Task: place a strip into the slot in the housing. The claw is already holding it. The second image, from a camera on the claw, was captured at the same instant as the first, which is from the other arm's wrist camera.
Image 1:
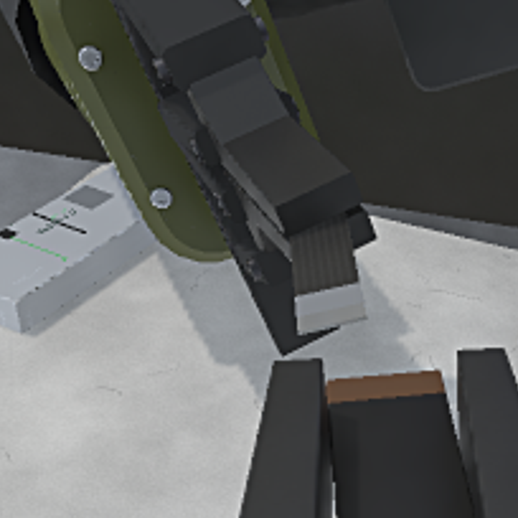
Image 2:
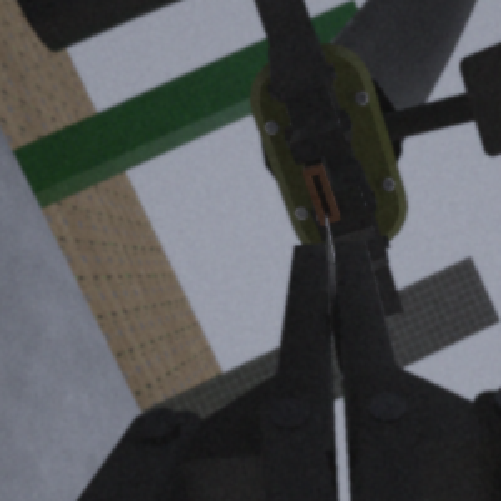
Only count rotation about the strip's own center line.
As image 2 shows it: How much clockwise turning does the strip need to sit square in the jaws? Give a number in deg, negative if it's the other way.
7

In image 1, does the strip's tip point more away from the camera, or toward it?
toward

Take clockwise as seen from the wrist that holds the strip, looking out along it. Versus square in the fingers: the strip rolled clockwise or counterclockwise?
counterclockwise
